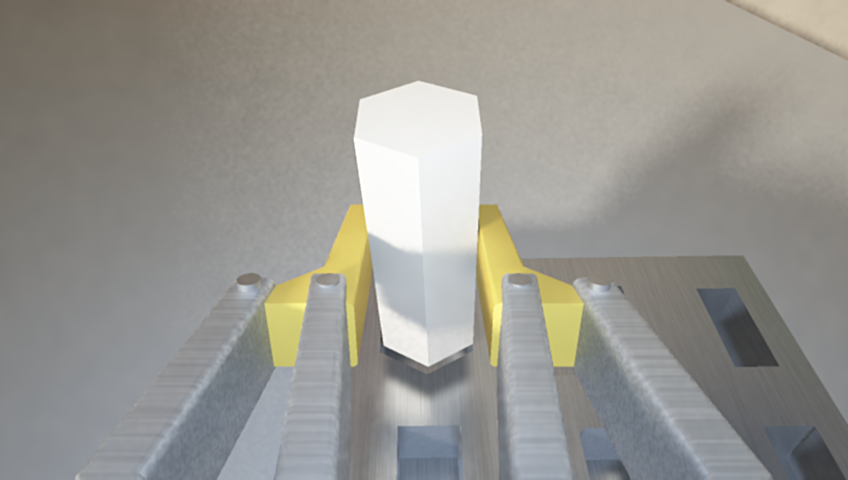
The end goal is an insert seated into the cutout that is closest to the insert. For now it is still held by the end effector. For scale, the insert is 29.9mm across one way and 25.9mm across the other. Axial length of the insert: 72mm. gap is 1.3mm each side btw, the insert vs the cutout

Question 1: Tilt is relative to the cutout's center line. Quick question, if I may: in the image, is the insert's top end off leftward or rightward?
It is off 2° leftward.
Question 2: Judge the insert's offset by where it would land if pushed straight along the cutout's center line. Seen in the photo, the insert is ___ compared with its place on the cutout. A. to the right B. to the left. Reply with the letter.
A
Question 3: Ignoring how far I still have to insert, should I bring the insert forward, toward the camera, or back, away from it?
I should bring it back.
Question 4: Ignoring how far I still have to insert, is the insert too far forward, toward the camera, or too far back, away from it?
It's too far forward.
